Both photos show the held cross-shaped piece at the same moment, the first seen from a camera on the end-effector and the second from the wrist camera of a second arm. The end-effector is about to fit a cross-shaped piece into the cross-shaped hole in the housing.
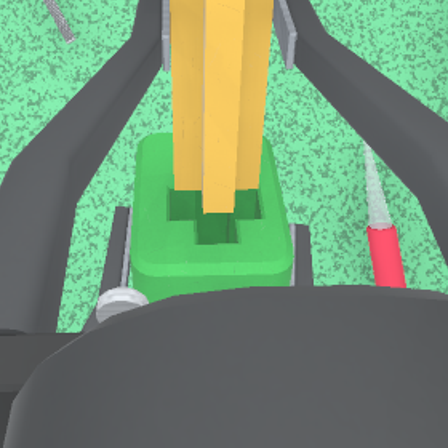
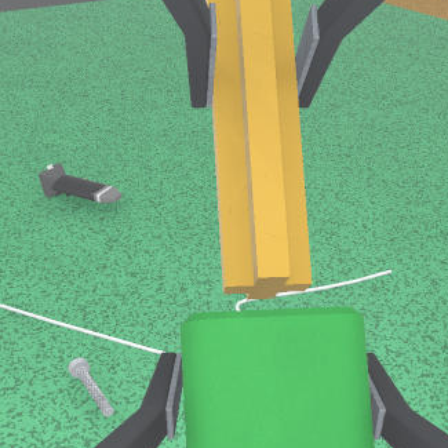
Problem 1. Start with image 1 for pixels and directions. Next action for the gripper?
It's lined up and straight, so push it straight in.
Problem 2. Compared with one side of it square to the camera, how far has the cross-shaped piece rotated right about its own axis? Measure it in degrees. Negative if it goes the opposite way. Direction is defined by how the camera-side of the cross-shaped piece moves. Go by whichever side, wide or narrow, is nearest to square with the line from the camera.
+5
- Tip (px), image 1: [215, 178]
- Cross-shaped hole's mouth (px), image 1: [214, 201]
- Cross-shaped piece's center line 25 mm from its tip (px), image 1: [216, 118]
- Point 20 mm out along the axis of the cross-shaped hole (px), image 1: [215, 156]
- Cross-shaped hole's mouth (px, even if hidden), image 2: [269, 324]
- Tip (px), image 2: [266, 289]
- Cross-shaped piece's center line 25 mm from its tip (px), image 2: [261, 208]
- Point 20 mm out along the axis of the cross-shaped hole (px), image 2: [264, 259]
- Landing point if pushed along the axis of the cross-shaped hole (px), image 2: [269, 324]
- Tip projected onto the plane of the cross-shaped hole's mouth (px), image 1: [214, 201]
